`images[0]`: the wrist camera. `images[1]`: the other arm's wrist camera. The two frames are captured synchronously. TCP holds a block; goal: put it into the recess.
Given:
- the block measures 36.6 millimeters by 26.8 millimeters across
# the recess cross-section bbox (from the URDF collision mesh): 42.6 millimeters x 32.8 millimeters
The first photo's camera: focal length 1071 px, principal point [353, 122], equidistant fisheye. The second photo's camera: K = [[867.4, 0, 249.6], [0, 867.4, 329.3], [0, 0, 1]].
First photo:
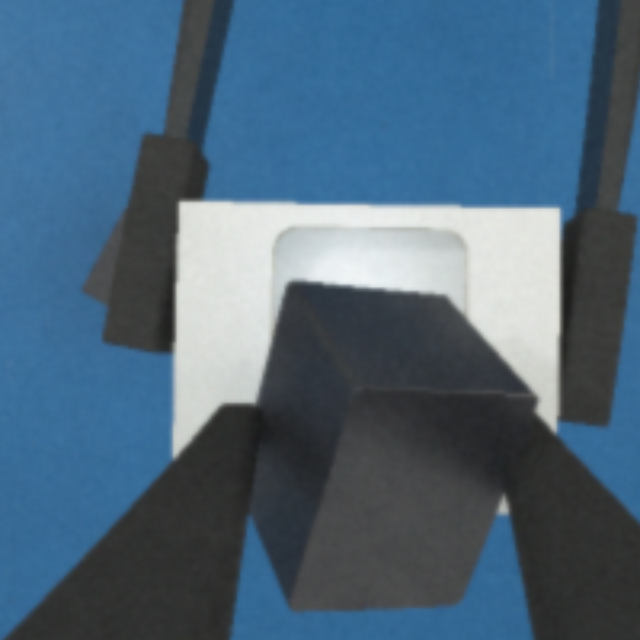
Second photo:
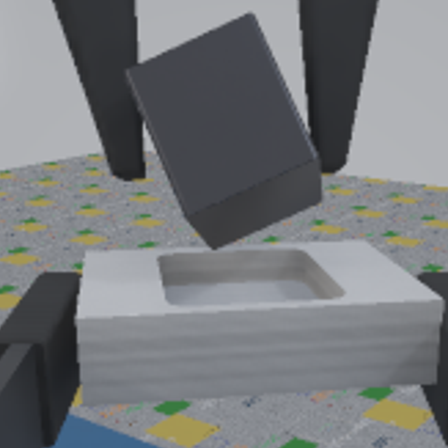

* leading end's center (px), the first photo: [341, 392]
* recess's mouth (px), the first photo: [368, 355]
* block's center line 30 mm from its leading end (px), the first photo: [412, 507]
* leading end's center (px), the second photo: [260, 209]
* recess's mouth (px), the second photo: [243, 273]
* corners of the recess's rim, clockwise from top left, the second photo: [156, 254], [302, 247], [351, 298], [167, 307]
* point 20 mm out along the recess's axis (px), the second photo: [242, 172]
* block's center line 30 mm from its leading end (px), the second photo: [202, 78]
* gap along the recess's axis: 11.9 mm
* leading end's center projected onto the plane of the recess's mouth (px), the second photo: [261, 266]
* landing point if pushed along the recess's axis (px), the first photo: [341, 385]
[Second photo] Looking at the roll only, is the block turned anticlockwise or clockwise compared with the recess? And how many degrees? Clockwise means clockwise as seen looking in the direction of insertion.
clockwise, 9°
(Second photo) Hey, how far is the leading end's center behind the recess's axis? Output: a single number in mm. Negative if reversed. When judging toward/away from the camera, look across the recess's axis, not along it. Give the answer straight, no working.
5.8
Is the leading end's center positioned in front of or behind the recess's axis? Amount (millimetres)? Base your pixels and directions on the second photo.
behind, 5.8 mm
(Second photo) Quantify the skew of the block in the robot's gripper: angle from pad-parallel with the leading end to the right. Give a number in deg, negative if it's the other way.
19
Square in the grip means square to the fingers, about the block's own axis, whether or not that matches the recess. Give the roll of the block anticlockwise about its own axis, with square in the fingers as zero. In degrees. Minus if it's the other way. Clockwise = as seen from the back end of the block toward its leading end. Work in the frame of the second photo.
-14
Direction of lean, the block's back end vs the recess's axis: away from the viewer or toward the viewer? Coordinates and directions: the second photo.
away
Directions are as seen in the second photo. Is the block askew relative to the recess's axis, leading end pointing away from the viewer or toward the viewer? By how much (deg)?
toward, 24°
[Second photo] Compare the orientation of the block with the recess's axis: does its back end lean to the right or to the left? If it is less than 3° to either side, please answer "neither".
left
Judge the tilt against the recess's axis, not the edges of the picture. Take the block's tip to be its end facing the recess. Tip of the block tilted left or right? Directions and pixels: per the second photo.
Right
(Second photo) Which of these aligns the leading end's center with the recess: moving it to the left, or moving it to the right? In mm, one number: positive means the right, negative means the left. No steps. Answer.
-3.5
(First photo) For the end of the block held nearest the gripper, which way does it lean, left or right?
right
